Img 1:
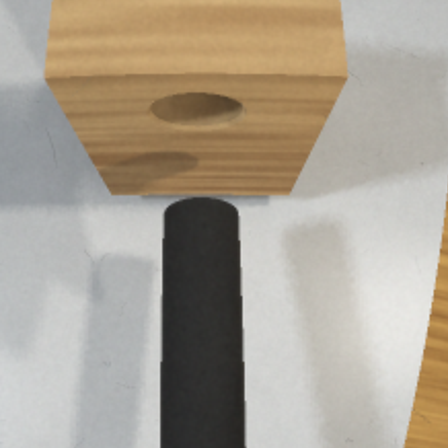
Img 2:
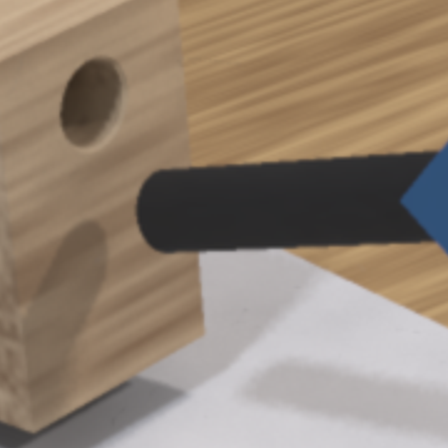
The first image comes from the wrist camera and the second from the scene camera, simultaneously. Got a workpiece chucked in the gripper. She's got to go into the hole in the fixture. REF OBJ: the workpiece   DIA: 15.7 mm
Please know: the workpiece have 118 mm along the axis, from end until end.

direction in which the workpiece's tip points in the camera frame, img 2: [-0.63, -0.03, 0.78]
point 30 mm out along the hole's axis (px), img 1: (195, 274)
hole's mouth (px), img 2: (94, 104)
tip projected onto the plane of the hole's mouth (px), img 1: (201, 146)
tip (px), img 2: (166, 211)
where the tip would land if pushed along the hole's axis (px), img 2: (105, 194)

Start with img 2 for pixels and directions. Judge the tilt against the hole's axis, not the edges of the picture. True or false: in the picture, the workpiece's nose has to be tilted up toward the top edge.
True

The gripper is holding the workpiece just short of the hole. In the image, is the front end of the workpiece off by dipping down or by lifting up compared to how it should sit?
down
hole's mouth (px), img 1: (196, 113)
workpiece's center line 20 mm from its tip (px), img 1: (201, 306)
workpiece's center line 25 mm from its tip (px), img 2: (264, 205)
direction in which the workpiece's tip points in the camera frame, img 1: [0.00, -0.92, 0.39]
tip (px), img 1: (201, 216)

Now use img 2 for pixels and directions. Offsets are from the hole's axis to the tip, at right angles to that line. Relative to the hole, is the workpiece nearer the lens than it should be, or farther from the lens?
Farther

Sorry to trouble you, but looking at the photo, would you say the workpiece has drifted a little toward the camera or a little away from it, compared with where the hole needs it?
away
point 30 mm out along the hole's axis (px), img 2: (215, 136)

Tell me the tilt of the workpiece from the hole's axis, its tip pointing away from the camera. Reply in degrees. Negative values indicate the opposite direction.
+7.1
